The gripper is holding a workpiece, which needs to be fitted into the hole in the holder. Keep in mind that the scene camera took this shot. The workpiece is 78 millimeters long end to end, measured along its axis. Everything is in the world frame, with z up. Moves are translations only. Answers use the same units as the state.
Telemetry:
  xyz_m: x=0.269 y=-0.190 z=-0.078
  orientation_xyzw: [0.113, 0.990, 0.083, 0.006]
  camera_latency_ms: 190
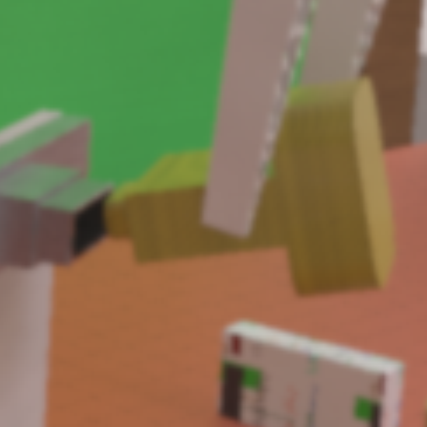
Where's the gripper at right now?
x=0.269 y=-0.190 z=-0.078
